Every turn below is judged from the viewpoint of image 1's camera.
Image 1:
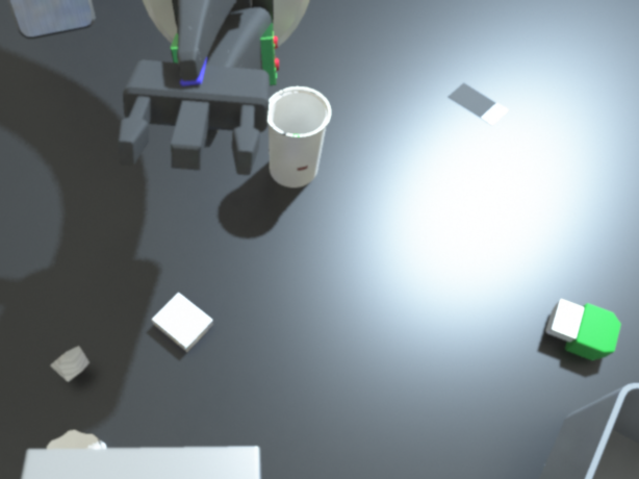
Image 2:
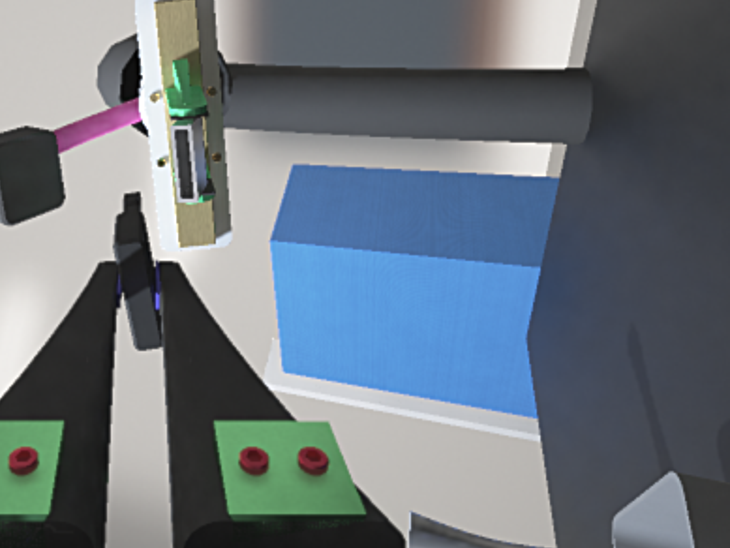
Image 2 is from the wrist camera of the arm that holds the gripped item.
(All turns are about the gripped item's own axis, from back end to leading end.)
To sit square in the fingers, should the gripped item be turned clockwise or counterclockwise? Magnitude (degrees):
Counterclockwise, 10 deg

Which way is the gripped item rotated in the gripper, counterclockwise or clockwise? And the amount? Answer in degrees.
Clockwise, 10 deg
